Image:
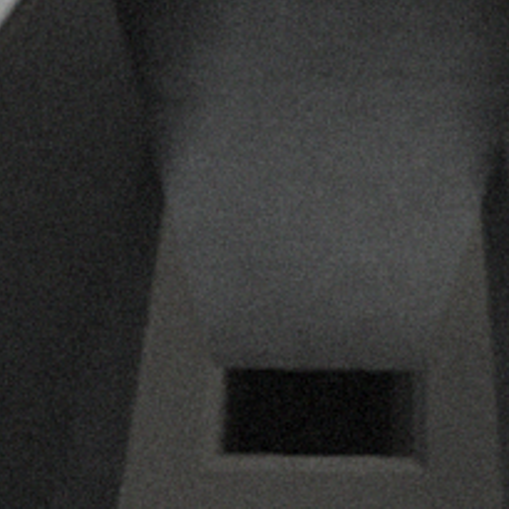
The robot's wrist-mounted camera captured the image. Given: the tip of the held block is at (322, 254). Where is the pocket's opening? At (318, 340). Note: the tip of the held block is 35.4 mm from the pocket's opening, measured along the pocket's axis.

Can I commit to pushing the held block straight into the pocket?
Yes. It's lined up and straight, so slide it straight in.
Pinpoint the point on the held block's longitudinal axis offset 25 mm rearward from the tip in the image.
(325, 158)
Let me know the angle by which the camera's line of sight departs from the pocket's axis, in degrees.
10
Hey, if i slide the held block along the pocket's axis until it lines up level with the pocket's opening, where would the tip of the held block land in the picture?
(319, 344)
